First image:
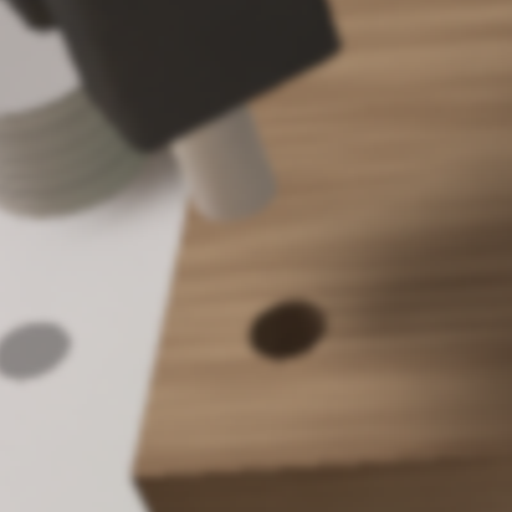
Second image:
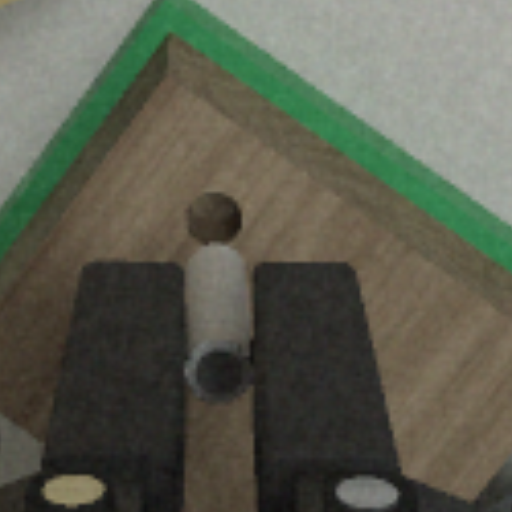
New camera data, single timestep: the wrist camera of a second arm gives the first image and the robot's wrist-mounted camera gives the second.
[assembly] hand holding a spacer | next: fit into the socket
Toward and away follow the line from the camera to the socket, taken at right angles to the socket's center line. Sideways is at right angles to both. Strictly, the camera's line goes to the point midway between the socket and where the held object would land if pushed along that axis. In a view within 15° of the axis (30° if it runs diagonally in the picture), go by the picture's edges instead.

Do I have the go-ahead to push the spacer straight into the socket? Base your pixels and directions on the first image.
Yes. It's lined up and straight, so push it straight in.
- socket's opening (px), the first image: (288, 329)
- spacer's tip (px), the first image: (235, 192)
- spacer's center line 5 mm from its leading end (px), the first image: (220, 151)
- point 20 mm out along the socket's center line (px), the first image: (230, 176)
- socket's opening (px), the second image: (214, 219)
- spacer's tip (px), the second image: (215, 272)
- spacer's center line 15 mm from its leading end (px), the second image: (217, 324)
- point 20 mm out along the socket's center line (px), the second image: (215, 279)
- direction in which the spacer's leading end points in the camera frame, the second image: [0.04, -0.13, 0.99]
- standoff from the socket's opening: 18.0 mm
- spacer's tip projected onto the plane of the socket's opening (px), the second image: (214, 219)
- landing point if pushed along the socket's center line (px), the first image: (287, 329)

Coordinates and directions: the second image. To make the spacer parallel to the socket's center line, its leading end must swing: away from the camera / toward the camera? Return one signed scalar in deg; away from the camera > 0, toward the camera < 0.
0
